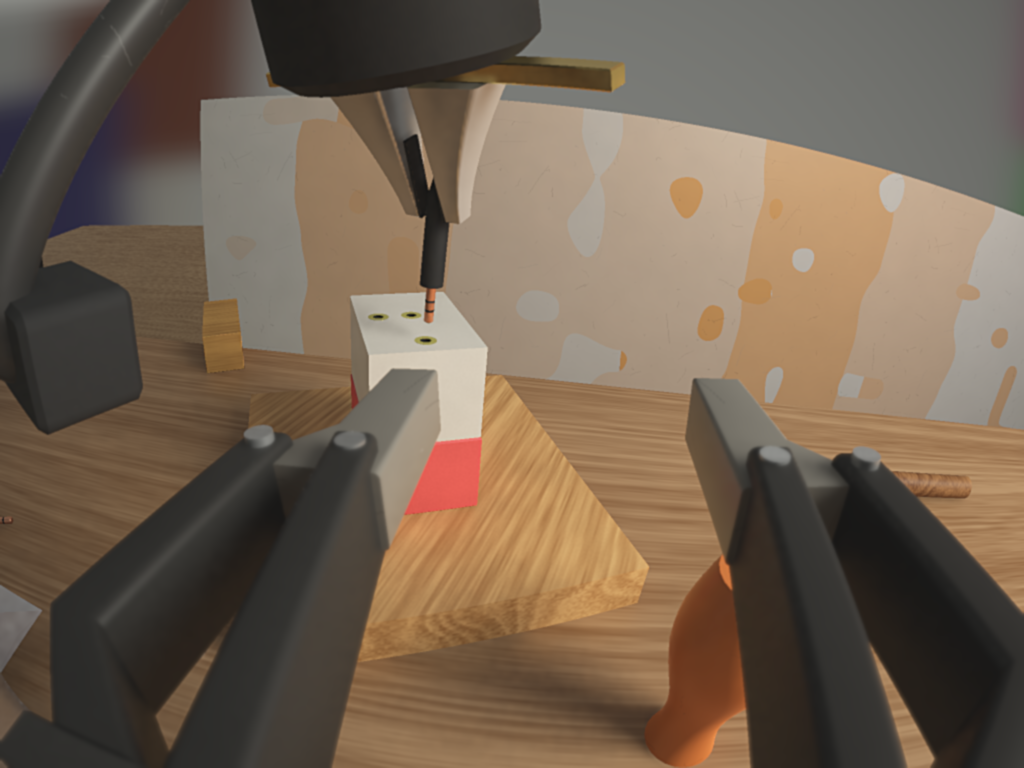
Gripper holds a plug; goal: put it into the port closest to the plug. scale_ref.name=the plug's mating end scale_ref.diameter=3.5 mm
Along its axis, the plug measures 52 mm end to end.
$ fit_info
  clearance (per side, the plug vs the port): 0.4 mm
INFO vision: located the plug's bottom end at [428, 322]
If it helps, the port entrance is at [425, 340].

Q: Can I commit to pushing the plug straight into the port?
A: Not yet. Tilt the plug's back end 2 deg left, pivoting on its leading end. Shift the plug 0.7 mm left. Then guide it straight in.
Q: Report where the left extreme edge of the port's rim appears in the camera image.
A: [419, 340]
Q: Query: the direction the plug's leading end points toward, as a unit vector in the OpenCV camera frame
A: [-0.13, 0.88, 0.45]
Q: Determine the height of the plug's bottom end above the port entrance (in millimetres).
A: 7.2 mm
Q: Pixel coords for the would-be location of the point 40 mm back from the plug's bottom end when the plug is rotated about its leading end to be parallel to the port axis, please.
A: [433, 211]
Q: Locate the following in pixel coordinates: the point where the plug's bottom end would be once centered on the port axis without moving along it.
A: [426, 321]
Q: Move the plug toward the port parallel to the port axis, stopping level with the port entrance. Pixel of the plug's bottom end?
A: [427, 340]
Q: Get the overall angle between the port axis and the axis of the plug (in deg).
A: 3 deg
